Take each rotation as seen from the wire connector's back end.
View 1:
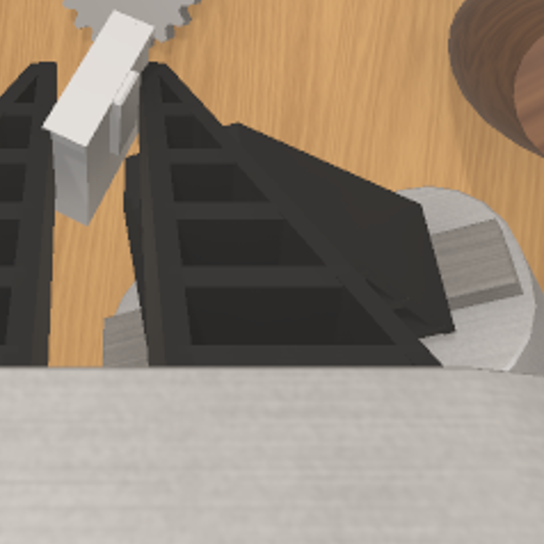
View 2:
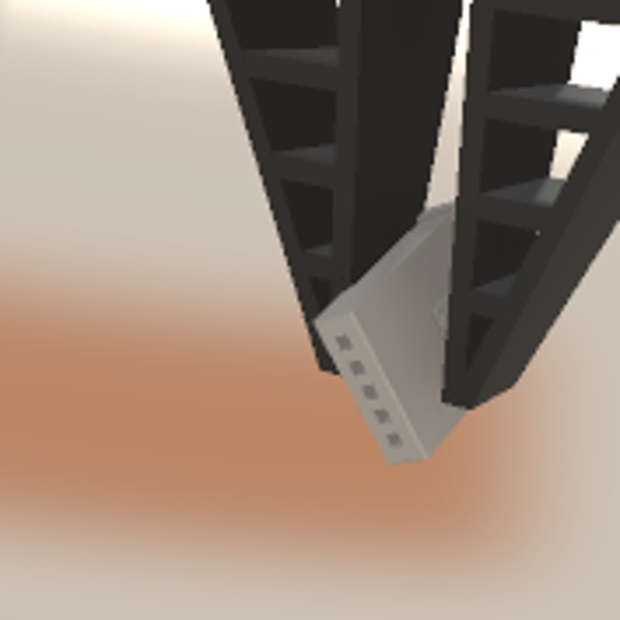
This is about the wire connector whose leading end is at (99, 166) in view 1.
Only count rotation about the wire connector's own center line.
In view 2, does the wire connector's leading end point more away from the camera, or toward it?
toward

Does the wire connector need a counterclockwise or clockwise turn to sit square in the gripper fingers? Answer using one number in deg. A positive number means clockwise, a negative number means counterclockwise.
-27

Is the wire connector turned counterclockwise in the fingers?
no
